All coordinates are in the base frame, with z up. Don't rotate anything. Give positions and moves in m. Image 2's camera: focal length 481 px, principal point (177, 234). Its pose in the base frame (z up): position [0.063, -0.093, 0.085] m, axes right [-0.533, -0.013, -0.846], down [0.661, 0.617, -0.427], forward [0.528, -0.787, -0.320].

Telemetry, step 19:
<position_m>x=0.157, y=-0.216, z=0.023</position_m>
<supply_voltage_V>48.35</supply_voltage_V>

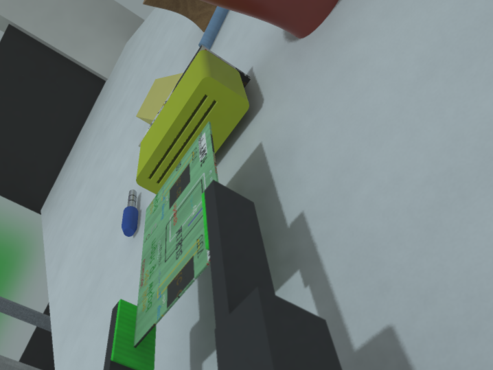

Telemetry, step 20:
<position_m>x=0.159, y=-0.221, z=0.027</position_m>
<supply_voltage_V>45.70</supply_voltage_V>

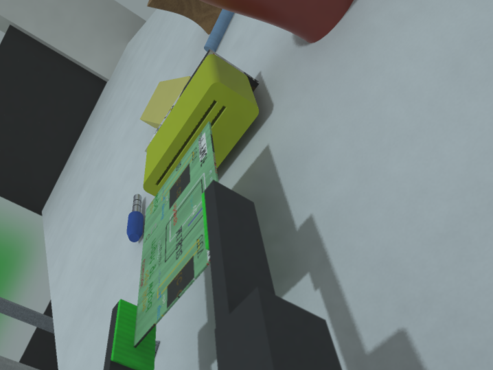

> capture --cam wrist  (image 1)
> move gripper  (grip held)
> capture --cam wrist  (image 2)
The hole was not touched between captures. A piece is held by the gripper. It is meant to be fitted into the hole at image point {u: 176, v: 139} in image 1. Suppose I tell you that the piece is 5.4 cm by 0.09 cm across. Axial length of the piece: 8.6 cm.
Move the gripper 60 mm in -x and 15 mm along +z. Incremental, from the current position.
x=-0.060, y=0.000, z=0.015
